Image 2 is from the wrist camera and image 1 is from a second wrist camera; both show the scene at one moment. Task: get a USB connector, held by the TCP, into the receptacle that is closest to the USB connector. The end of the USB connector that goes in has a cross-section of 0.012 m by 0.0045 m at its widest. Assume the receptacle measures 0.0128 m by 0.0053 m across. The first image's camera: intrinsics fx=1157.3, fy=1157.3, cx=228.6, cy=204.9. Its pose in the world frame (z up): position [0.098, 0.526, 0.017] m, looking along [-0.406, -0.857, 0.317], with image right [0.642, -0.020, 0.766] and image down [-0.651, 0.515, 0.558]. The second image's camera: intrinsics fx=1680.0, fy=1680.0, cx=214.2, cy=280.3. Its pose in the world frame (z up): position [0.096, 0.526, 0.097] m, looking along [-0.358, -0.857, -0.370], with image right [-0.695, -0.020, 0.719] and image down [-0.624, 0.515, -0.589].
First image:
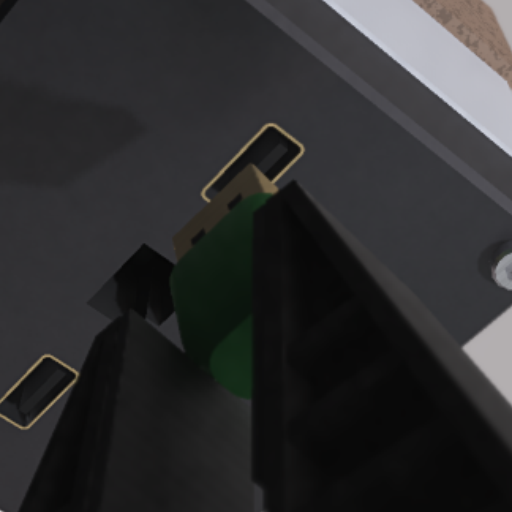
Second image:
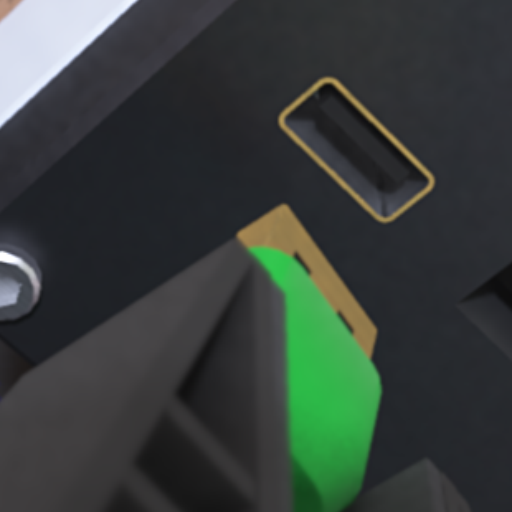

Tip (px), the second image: (307, 282)
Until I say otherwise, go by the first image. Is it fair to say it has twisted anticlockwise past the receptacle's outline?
No
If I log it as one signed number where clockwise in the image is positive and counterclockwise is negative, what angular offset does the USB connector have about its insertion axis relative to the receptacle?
7°
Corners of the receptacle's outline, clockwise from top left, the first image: (270, 123), (303, 149), (234, 217), (202, 194)
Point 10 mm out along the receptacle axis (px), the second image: (364, 210)
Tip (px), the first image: (224, 213)
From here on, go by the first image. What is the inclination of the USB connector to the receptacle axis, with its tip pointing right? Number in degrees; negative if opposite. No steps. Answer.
-8
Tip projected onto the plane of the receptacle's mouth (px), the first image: (227, 141)
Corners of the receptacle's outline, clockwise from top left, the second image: (280, 119), (328, 78), (433, 182), (384, 220)
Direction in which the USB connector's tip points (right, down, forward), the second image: [0.18, -0.35, 0.92]
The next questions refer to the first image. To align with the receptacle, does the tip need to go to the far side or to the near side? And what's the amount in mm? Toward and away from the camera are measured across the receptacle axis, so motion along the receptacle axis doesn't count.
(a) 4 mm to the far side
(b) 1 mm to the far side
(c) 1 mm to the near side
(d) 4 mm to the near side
a
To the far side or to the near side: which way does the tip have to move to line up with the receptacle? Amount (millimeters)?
4 mm to the far side
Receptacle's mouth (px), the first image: (252, 171)
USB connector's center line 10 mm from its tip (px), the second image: (288, 334)
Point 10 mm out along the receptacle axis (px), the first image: (251, 214)
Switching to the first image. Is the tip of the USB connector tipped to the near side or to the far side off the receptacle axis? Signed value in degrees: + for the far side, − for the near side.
10
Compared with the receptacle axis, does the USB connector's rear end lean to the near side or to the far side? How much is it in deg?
10 degrees to the near side
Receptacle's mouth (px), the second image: (357, 151)
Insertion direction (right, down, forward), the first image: [0.02, -0.51, 0.86]
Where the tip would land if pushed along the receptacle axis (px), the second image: (302, 178)
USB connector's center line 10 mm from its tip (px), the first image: (237, 249)
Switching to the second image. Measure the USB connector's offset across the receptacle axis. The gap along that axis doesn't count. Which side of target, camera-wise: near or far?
Far.
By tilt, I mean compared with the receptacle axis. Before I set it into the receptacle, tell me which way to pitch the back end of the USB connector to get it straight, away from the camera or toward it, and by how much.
Away from the camera by 11°
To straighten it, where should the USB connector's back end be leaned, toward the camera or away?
It should be leaned away from the camera.
